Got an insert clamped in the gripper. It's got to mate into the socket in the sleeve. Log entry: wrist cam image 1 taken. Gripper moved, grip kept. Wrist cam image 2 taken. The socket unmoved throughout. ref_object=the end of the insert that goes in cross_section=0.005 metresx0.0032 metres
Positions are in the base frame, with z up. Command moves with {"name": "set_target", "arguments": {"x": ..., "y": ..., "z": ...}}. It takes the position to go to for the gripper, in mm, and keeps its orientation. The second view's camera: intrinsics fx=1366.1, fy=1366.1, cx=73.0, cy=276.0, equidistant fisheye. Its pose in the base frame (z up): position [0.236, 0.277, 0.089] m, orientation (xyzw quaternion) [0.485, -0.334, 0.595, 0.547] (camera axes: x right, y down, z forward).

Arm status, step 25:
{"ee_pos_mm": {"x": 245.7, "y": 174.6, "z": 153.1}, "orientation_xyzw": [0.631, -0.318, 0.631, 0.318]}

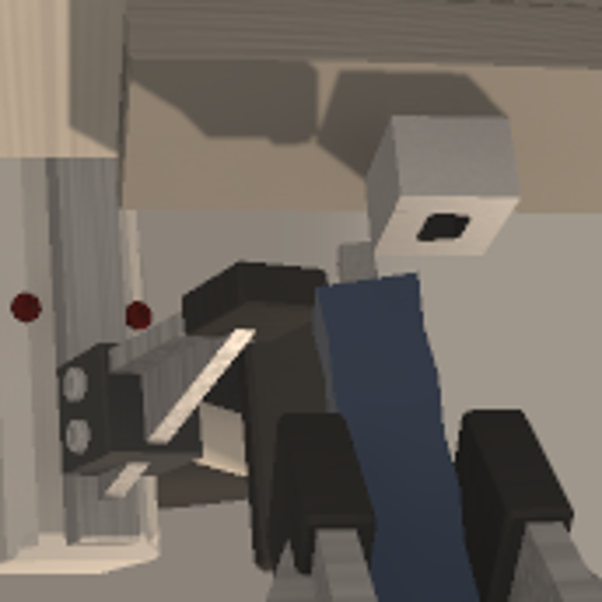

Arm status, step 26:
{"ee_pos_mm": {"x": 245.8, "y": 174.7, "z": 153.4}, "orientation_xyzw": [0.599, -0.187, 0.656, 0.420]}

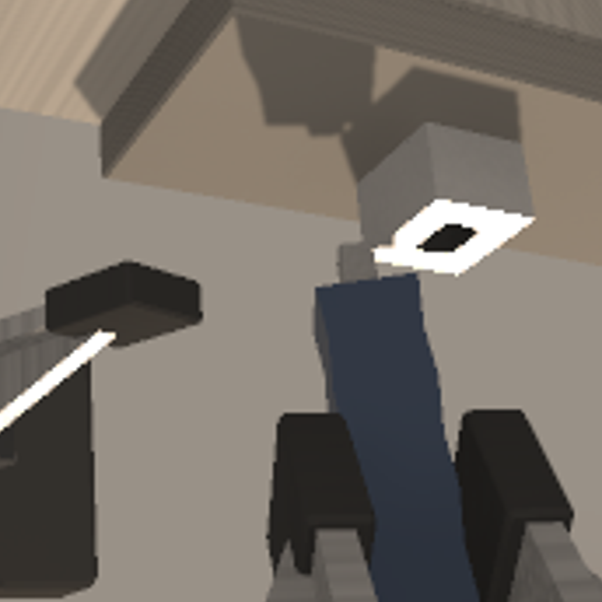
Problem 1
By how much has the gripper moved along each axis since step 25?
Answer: {"x": 0.1, "y": 0.1, "z": 0.3}
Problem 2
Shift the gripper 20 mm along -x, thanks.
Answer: {"name": "set_target", "arguments": {"x": 225.8, "y": 174.7, "z": 153.4}}
